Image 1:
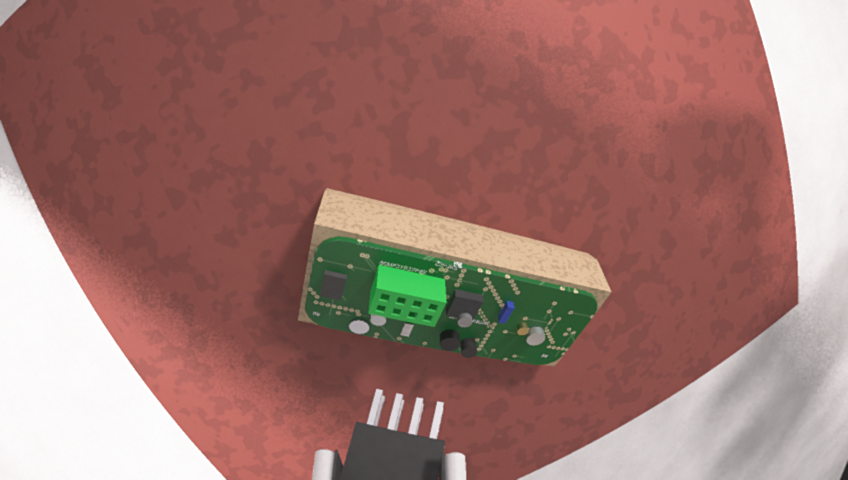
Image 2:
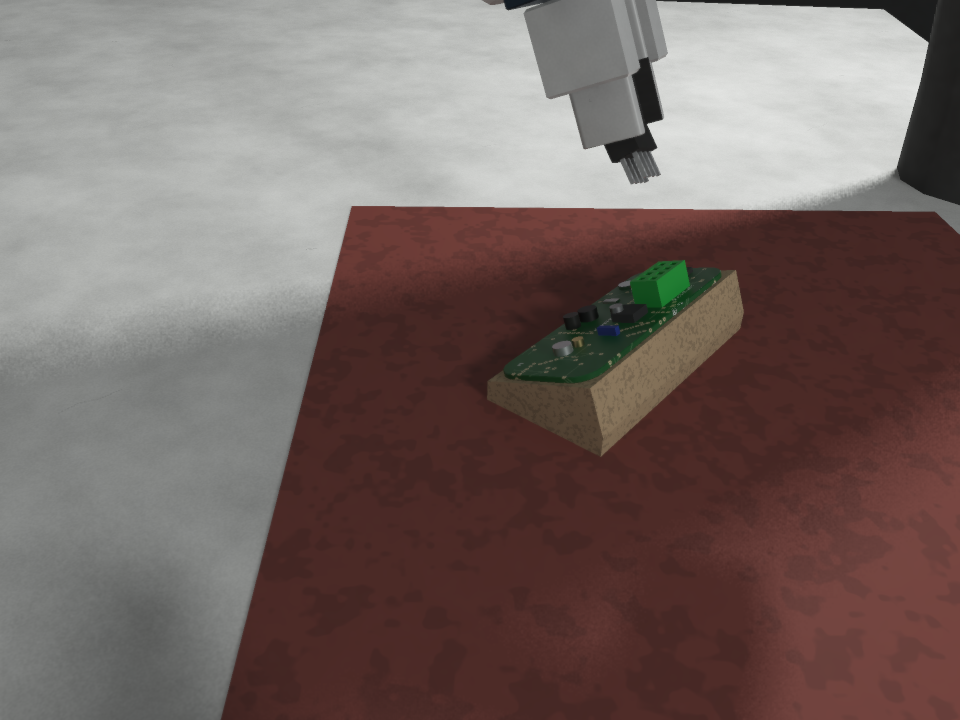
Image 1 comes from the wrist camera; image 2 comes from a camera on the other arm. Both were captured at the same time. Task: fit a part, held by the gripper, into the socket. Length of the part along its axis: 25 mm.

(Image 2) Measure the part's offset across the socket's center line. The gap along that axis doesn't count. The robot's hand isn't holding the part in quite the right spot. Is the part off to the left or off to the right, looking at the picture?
It's off to the right.
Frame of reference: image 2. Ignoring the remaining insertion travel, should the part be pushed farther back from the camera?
Yes.
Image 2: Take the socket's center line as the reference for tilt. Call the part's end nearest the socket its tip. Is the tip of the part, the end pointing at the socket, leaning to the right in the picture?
Yes
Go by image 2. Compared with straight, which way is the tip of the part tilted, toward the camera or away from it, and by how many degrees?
Toward the camera, 17°
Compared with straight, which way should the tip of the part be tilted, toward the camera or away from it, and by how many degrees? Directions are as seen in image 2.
Away from the camera, 17°
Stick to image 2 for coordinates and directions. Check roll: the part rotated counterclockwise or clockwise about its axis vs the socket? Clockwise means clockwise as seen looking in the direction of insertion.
Counterclockwise
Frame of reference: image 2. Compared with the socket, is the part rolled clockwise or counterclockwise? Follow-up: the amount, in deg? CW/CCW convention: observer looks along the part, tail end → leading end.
Counterclockwise, 16°
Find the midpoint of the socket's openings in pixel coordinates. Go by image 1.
(406,308)
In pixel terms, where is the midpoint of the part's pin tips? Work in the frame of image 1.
(410,399)
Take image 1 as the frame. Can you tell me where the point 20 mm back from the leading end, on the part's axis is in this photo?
(391,476)
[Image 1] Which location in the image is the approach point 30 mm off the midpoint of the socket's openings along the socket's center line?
(405,389)
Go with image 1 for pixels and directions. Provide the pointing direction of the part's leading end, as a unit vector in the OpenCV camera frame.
[0.21, -0.79, 0.58]
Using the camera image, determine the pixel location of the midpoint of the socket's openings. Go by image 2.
(657,270)
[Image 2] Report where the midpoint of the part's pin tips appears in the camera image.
(646,179)
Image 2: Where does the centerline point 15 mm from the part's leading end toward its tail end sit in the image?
(629,142)
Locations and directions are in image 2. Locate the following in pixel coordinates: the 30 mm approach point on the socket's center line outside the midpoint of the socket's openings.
(641,194)
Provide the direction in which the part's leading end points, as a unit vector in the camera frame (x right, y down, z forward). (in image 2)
[0.41, 0.91, 0.00]
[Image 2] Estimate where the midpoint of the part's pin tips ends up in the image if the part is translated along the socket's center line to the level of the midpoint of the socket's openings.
(665,270)
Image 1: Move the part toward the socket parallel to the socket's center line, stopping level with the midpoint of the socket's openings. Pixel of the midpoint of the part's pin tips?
(411,300)
